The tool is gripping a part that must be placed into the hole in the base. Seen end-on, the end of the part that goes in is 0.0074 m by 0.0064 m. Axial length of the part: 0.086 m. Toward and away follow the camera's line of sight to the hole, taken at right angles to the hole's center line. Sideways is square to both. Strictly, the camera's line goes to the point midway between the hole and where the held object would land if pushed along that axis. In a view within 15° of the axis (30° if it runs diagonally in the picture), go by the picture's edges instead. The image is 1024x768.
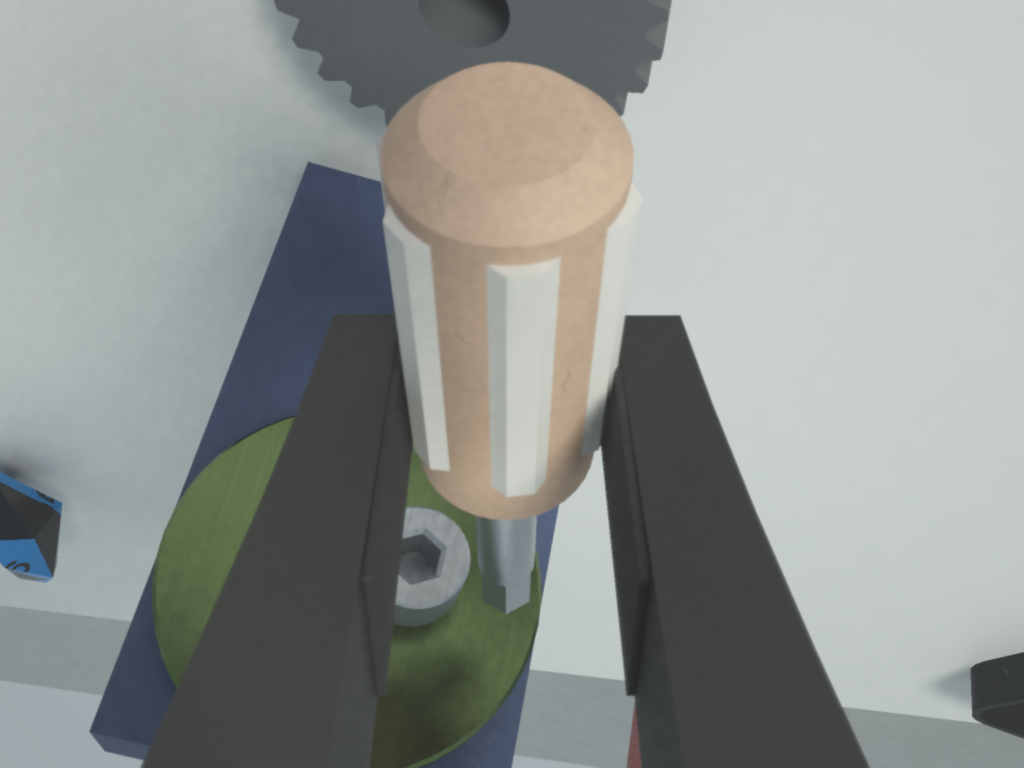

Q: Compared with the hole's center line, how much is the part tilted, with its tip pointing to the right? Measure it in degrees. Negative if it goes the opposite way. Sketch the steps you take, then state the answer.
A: Tip at (506, 590)
50 mm back along its center line: (506, 392)
If it were straight, that would be at (598, 435)
The difference has a component of 100.9 px to the left
At about 10.0 px/mm, that's 100.9 / 10.0 = 10.1 mm
Its rear end leans asin(10.1 / 50) = 12° that way, so its tip points to the right
=> 12
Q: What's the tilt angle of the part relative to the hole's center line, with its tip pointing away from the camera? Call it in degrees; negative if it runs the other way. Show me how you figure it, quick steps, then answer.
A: If it were straight, the part would be seen about 21° from end-on
It's seen about 23° from end-on
Its rear end leans 23 - 21 = 2° further from the camera, so its tip points nearer to the camera
=> -2
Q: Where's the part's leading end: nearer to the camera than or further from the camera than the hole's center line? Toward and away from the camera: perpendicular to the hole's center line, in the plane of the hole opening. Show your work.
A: Tip at (506, 590), hole at (417, 555)
Gap along the axis ≈ 13.6 mm
Pushed straight in, it lands at (489, 618)
Its miss has a component of 26.9 px nearer to the camera
Scale that way ≈ 6.31 px/mm
Offset = 26.9 / 6.31 = 4.3 mm
=> Nearer
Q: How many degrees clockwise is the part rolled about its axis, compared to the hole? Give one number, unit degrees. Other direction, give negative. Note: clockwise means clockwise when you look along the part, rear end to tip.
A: -10
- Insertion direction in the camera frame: [-0.19, 0.47, 0.86]
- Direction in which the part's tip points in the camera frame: [-0.01, 0.56, 0.83]
